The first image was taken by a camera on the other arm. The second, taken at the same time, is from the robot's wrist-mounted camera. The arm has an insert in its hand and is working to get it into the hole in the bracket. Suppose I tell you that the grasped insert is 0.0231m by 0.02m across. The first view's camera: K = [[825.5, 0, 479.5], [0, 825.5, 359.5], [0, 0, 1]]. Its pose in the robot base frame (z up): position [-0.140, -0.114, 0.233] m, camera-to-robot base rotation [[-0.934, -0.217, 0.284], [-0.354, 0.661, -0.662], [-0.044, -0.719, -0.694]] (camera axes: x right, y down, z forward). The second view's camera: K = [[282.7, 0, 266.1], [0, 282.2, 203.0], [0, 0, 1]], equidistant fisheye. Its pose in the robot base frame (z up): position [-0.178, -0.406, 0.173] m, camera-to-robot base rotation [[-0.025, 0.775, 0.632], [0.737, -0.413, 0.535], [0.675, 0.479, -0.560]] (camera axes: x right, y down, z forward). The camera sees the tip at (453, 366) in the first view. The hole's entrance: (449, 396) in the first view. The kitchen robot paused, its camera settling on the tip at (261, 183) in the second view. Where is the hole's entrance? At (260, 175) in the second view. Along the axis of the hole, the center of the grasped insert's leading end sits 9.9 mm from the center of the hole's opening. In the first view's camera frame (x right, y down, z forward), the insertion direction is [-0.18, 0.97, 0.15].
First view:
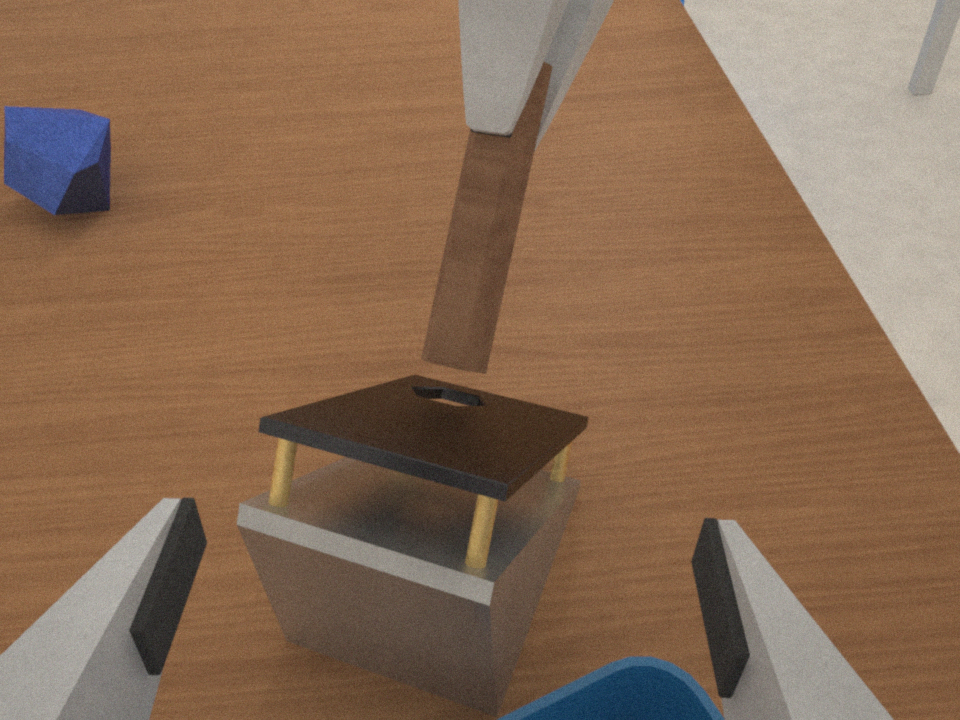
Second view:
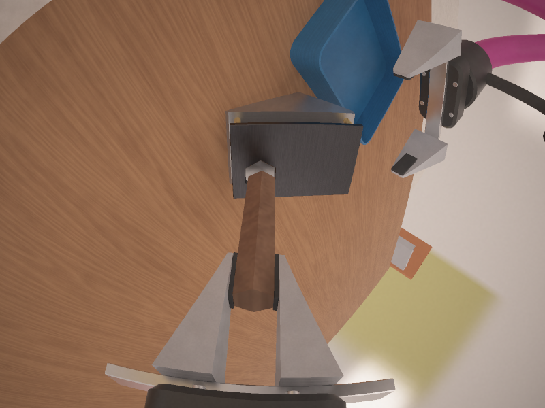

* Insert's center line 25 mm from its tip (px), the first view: (469, 291)
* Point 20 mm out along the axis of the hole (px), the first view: (460, 336)
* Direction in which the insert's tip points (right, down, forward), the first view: [-0.21, 0.98, 0.04]
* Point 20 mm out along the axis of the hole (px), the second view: (262, 190)
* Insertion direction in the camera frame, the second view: [-0.09, -0.63, 0.77]
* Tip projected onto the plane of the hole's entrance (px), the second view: (260, 176)
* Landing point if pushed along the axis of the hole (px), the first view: (447, 395)
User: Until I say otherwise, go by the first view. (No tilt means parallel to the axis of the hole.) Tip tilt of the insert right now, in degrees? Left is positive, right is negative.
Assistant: +2°
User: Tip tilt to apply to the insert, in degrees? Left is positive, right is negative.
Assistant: -2°
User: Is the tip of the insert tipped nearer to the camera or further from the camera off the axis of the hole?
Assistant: Nearer
